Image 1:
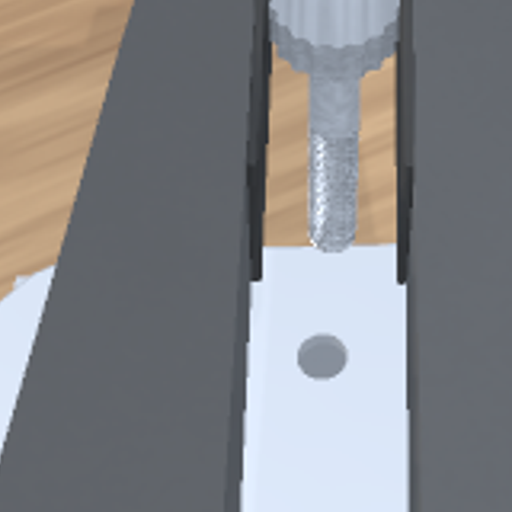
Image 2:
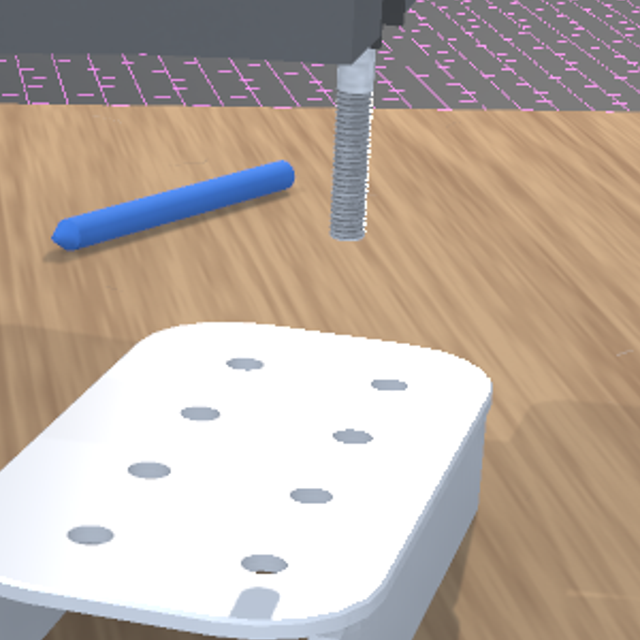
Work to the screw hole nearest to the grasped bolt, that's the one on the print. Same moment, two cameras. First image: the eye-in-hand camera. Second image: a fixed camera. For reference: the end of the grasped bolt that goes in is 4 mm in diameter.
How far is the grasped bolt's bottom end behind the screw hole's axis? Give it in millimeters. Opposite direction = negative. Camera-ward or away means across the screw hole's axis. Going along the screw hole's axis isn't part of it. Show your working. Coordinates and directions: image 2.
Image 2: tip at [347, 235], screw hole at [352, 436]
Image 1: tip at [332, 234], screw hole at [322, 356]
Let g be the gap along the axis, d the offset away from image 2's camera, and s the offset to the right in image 2
s ≈ -2.1 mm
In image 2 it looks 21.7 mm out along the axis: 0.93 g + 0.37 d = 21.7
In image 1 it looks 1.9 mm across the axis (right is positive): -0.99 d - 0.11 s = 1.9
Solving: g = 24.0 mm, d = -1.7 mm
Answer: -1.7
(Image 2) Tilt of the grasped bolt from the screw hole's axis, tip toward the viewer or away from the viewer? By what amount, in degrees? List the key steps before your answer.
If it were straight, the grasped bolt would be seen about 73° from end-on
It's seen about 70° from end-on
Its top leans 73 - 70 = 3° toward the viewer, so its tip points away from the viewer
Answer: 3 deg away
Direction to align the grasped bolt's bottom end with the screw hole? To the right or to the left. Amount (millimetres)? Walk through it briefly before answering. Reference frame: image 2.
Tip at [347, 235], screw hole at [352, 436]
Gap along the axis ≈ 24.0 mm
Pushed straight in, it lands at [333, 441]
Its miss has a component of 18.9 px to the left
Scale that way ≈ 8.9 px/mm
Offset = 18.9 / 8.9 = 2.1 mm
Answer: 2.1 mm right
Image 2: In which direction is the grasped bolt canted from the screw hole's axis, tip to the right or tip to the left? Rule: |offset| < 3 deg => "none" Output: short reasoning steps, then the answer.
Tip at [347, 235]
10 mm back along its center line: [351, 147]
If it were straight, that would be at [352, 146]
The difference has a component of 0.9 px to the left
At about 9.38 px/mm, that's 0.9 / 9.38 = 0.1 mm
Its top leans asin(0.1 / 10) = 1° that way, so its tip points to the right
Answer: none
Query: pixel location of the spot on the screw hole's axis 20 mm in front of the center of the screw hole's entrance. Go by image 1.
[310, 242]
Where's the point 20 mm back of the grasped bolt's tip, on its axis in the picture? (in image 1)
[334, 92]
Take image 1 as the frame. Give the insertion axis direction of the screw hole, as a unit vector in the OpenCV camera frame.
[0.03, 0.67, 0.75]
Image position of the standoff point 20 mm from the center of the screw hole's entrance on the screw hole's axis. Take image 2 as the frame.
[364, 267]
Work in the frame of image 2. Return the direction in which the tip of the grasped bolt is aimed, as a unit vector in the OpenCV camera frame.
[-0.05, 0.92, 0.39]
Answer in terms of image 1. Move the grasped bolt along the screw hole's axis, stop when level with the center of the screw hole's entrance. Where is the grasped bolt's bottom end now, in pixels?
[345, 372]
